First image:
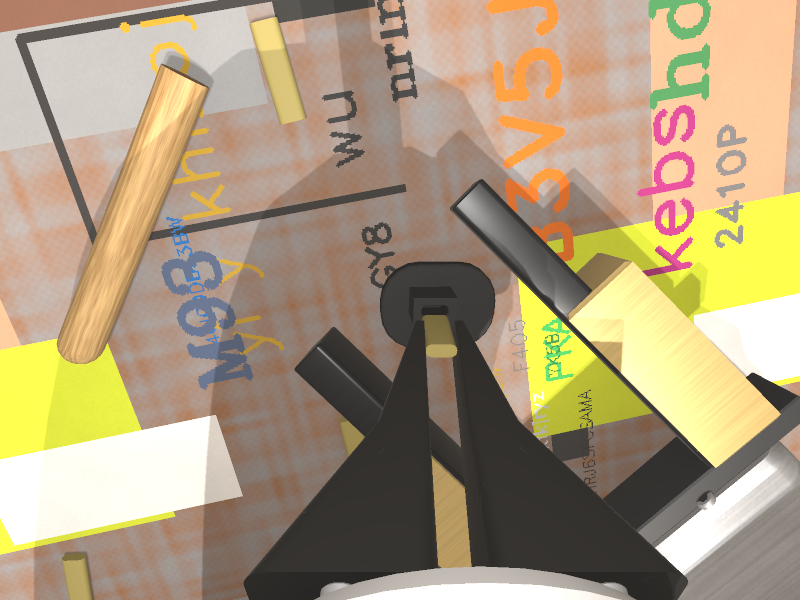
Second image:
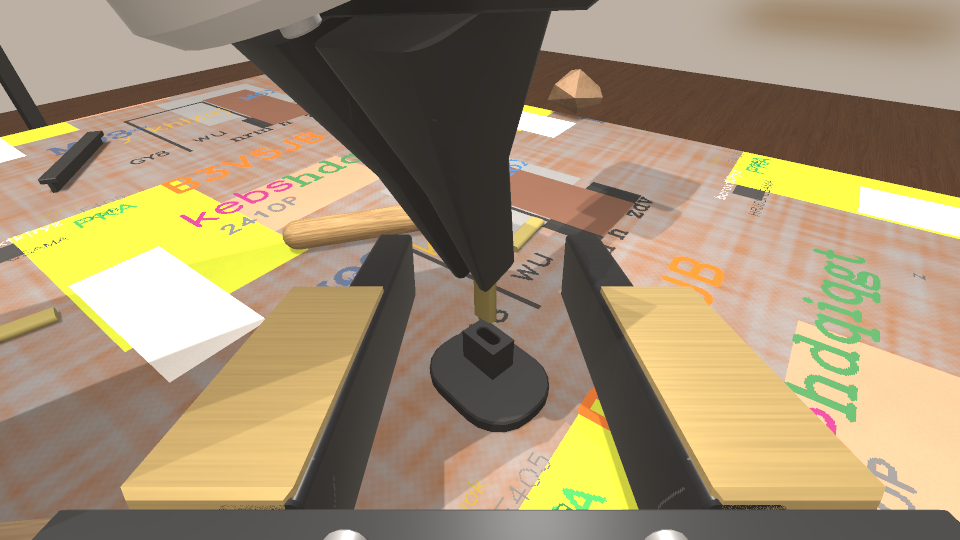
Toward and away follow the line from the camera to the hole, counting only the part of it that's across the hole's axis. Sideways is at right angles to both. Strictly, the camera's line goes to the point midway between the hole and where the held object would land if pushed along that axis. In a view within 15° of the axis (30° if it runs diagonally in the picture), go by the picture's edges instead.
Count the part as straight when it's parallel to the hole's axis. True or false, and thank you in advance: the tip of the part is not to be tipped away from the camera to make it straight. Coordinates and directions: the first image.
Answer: True
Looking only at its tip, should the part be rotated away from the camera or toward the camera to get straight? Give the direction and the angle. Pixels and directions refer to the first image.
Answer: Toward the camera, 7°
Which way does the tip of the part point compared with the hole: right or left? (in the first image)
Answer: Right
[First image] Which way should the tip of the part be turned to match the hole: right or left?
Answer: Left
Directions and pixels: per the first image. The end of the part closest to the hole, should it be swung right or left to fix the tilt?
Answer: It should be swung left.
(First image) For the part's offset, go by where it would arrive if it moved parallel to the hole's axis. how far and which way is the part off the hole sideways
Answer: 1.1 mm left
